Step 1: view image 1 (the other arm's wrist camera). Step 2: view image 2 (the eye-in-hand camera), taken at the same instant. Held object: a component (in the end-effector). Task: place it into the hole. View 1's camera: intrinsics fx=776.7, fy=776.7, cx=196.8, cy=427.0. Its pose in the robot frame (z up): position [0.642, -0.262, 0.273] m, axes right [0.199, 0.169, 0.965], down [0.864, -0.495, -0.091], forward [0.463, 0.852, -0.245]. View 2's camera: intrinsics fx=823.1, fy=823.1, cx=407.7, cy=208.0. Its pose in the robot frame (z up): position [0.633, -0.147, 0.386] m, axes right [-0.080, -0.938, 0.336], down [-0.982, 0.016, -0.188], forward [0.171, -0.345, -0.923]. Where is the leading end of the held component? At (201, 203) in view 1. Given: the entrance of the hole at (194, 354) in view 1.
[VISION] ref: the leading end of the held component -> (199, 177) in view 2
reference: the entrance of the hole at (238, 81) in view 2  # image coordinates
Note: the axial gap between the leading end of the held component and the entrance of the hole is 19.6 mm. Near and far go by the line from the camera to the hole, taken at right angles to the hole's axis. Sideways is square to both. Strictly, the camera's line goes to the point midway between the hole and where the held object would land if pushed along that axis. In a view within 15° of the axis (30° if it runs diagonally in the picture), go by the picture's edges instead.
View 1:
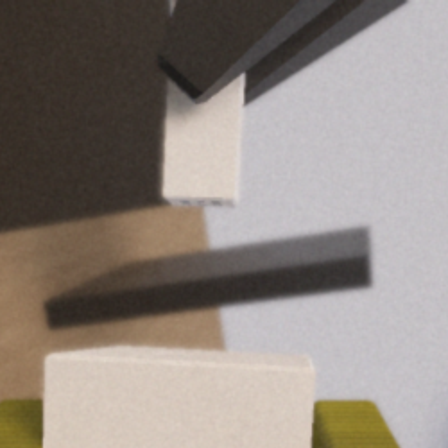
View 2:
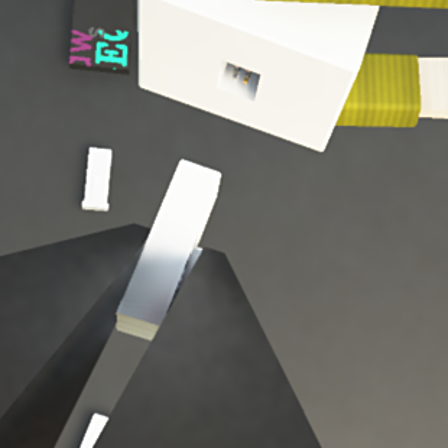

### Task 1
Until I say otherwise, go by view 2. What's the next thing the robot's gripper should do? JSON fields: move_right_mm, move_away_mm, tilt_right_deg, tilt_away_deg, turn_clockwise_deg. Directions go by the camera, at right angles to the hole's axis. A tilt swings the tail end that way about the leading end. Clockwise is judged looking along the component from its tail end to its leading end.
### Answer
{"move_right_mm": 0.0, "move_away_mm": 0.0, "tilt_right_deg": 0, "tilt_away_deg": 0, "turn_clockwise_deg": 0}

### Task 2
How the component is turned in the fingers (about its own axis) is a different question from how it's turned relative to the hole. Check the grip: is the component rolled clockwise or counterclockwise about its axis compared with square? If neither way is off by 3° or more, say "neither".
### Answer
neither

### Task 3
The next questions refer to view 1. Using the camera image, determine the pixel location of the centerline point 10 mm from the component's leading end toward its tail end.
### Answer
(205, 123)

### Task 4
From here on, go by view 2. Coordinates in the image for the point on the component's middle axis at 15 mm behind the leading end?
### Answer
(166, 259)

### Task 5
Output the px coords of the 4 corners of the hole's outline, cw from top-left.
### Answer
(221, 59), (260, 74), (254, 101), (216, 88)

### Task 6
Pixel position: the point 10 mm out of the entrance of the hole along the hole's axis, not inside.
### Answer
(219, 128)

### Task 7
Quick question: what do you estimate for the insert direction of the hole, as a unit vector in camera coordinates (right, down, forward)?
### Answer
[0.23, -0.87, 0.44]

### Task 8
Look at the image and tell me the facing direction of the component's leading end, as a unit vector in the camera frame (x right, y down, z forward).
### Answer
[0.23, -0.87, 0.44]

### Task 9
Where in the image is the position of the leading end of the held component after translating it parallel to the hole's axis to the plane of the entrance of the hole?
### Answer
(238, 81)

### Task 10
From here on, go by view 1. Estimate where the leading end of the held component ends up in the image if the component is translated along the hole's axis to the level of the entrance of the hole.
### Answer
(194, 354)

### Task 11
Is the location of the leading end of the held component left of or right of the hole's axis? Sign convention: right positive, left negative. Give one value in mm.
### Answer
0
